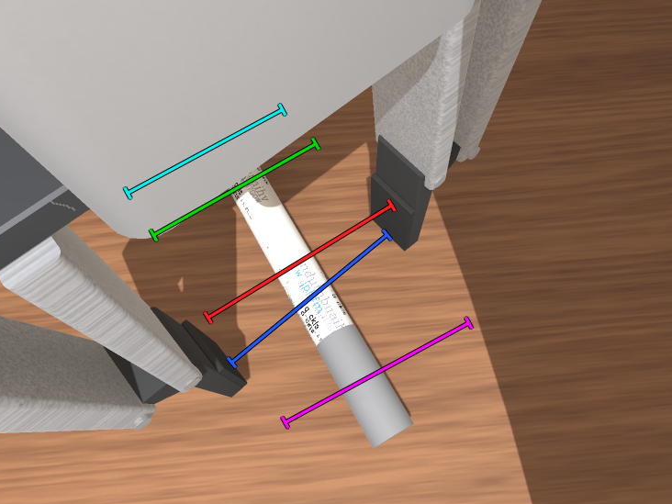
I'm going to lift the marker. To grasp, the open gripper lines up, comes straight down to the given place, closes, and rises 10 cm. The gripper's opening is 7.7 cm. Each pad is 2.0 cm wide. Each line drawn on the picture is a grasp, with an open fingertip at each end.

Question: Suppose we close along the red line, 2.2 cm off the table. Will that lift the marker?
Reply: No.
